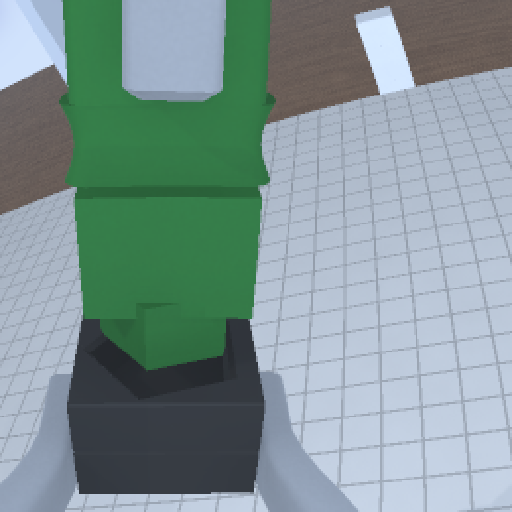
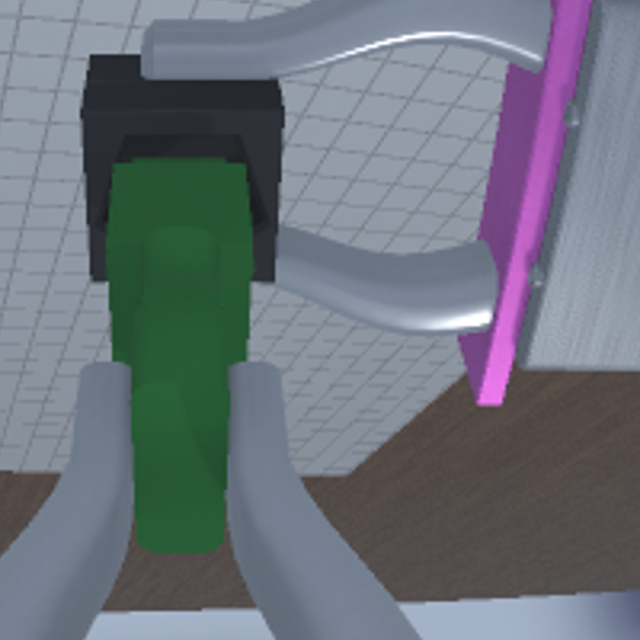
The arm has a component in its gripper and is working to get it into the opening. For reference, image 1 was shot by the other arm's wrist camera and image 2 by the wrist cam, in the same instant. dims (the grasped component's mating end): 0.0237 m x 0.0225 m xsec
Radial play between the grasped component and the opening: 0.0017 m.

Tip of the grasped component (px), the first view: (167, 333)
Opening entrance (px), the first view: (165, 348)
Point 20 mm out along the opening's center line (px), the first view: (164, 254)
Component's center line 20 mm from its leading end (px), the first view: (167, 238)
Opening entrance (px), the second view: (182, 201)
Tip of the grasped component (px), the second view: (179, 208)
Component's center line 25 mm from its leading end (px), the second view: (179, 297)
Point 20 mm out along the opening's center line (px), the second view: (183, 269)
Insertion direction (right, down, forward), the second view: [0.01, -0.70, 0.71]
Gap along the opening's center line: 2.9 mm
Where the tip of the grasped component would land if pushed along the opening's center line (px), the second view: (179, 199)
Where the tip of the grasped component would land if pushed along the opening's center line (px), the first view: (167, 346)

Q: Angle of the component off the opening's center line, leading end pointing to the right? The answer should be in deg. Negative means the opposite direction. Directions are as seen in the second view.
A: 0

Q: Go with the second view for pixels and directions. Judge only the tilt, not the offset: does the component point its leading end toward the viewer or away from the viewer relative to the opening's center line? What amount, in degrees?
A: 0 degrees
